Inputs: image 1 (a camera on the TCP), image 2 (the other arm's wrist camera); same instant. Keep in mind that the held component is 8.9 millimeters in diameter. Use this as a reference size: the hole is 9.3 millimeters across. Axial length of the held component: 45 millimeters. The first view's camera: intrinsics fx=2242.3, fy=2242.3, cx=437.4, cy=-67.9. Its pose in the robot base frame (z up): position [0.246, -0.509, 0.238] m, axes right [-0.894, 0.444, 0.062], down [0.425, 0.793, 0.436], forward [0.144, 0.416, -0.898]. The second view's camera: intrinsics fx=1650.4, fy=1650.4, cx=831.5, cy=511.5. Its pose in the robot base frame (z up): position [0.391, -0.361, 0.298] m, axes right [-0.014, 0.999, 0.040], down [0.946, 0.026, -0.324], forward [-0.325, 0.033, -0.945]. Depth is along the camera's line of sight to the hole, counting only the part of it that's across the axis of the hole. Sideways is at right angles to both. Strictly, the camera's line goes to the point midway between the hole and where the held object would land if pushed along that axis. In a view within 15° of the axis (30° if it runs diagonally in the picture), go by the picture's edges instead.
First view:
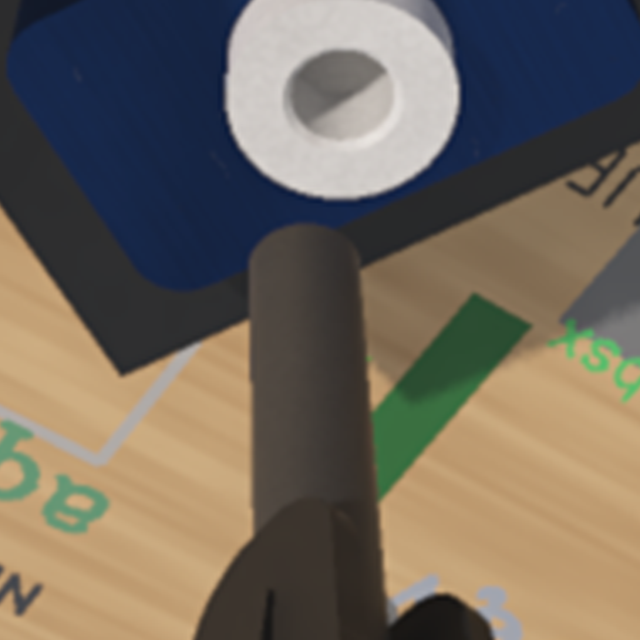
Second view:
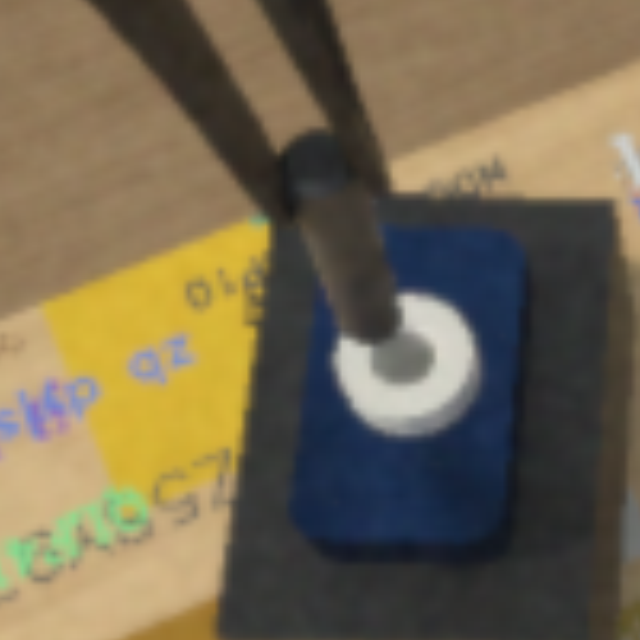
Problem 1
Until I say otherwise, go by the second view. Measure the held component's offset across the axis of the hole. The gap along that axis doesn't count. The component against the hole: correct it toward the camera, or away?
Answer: away

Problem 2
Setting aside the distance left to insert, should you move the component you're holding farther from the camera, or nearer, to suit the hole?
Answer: Farther

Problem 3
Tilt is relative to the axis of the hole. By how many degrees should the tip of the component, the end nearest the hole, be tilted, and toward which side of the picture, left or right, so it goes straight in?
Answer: 4° to the right

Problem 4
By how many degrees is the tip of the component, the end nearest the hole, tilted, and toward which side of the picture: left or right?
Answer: 4° to the left

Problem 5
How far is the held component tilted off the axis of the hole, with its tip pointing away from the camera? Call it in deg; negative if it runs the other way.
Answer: +4

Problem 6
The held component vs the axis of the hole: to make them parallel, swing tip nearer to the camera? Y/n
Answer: yes
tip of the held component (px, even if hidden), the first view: (304, 259)
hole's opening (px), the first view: (342, 99)
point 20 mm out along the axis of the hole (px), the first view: (349, 225)
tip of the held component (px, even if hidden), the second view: (371, 319)
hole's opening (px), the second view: (404, 355)
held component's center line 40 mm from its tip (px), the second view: (324, 178)
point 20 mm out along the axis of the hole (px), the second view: (375, 297)
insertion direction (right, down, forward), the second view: [-0.04, 0.32, 0.95]
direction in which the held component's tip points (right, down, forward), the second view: [-0.13, 0.30, 0.95]
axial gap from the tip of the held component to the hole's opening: 21.5 mm
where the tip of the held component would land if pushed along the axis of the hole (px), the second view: (403, 381)
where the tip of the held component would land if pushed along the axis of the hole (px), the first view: (302, 121)

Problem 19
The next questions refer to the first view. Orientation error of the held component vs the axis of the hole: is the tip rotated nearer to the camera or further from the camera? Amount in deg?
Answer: nearer, 5 degrees

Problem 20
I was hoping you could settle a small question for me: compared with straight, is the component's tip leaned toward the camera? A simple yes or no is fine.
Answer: Yes

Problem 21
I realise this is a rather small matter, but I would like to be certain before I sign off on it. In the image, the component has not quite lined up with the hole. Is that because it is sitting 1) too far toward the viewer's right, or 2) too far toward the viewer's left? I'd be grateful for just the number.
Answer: 2

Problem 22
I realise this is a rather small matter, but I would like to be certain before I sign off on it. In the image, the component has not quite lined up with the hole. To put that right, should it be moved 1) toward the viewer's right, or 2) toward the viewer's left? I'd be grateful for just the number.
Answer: 1
